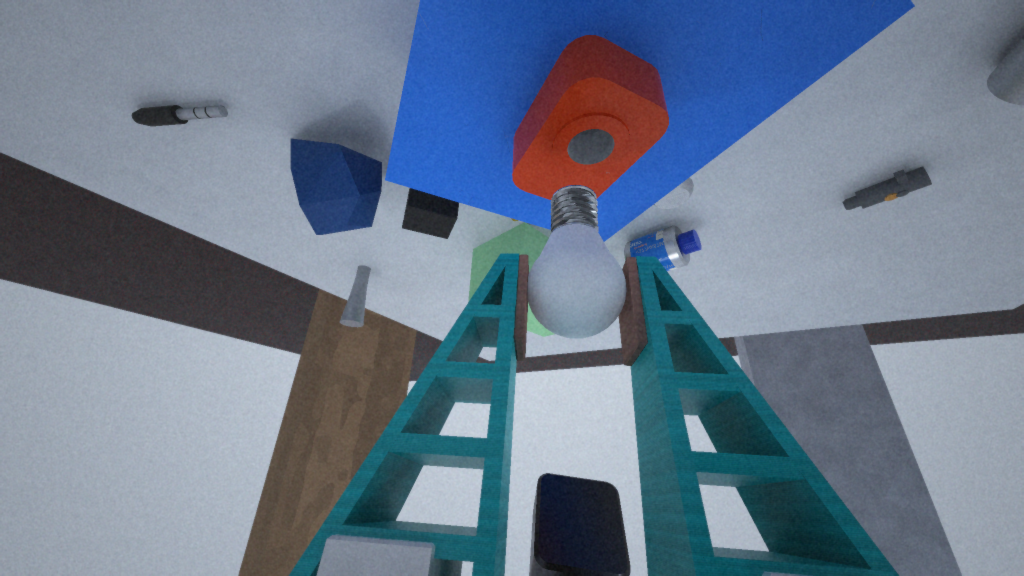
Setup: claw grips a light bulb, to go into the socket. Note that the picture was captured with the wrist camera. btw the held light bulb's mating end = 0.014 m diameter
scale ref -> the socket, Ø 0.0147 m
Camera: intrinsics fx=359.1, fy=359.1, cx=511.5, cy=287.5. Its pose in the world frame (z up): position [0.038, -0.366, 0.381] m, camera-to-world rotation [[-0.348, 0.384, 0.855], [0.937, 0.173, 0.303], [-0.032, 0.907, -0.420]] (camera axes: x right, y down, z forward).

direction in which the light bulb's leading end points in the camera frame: [0.06, -0.91, 0.42]
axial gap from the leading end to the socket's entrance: 19 mm

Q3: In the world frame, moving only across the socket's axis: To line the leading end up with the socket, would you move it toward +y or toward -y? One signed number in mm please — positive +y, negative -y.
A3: 5
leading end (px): (573, 198)

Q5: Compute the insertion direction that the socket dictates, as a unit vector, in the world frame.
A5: [0.00, 0.00, -1.00]
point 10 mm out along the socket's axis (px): (592, 171)

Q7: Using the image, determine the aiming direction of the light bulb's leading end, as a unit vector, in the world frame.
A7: [-0.01, 0.03, -1.00]
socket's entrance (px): (590, 147)
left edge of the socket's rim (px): (567, 151)
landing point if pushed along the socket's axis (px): (571, 151)

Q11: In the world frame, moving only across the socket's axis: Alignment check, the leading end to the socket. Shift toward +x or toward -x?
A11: -x

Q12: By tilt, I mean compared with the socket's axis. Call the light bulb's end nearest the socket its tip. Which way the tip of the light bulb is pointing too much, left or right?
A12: It points too much to the right.

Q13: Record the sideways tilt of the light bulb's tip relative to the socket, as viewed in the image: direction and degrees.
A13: Right, 2°
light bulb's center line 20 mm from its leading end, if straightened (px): (576, 256)
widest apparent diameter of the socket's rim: 48 px
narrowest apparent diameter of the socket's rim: 34 px
